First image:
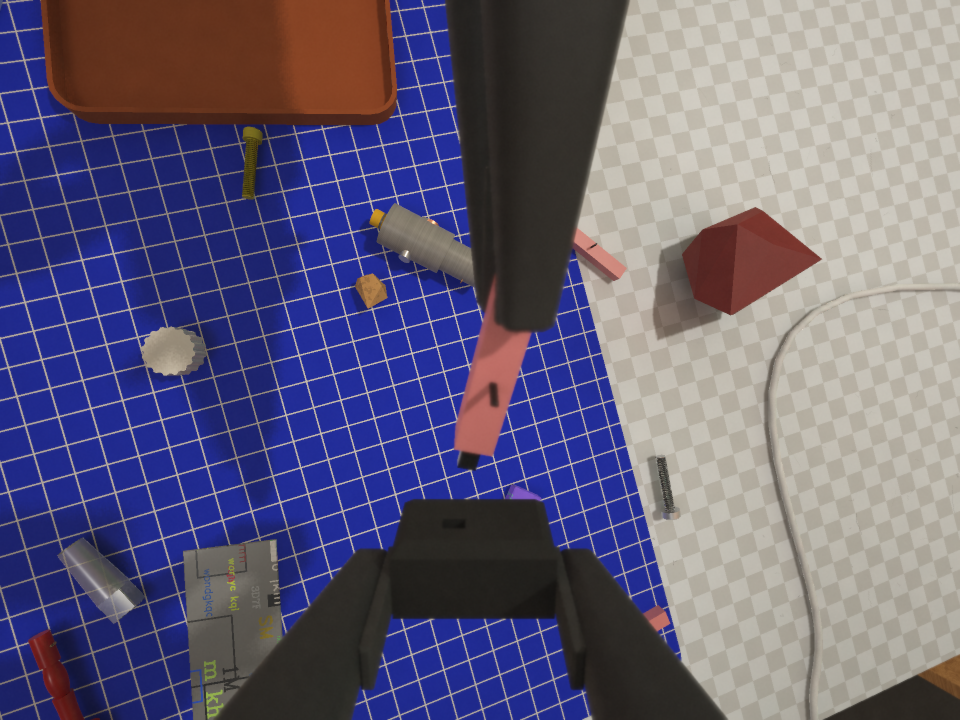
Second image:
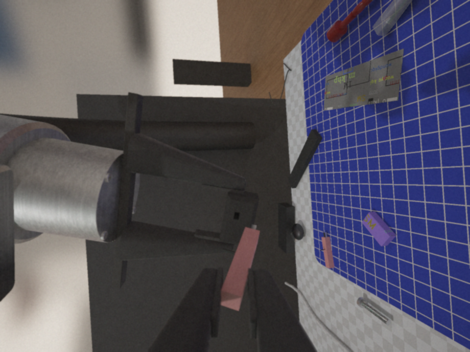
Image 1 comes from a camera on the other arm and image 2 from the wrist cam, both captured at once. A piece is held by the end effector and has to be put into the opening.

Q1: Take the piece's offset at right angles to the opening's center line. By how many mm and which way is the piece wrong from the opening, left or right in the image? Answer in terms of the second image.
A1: 9.7 mm right
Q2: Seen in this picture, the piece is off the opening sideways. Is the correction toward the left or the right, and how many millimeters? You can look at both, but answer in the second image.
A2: Toward the left, 9.7 mm
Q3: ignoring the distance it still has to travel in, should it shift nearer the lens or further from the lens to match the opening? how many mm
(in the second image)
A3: nearer the lens, 4.8 mm
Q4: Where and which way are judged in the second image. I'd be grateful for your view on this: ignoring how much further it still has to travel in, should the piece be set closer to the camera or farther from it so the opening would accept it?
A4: closer
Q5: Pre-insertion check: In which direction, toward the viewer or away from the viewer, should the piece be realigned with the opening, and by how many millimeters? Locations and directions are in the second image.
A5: Toward the viewer, 4.8 mm
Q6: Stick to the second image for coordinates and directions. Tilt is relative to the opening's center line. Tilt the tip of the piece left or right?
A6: Left
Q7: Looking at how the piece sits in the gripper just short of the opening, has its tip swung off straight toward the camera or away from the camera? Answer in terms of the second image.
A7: Its tip has swung 10° toward the camera.
